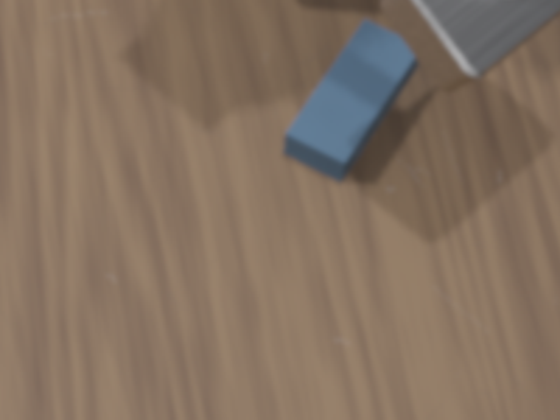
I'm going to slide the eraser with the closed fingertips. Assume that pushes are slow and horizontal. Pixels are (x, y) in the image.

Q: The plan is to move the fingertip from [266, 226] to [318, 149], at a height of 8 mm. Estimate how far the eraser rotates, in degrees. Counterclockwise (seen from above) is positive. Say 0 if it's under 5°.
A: 0
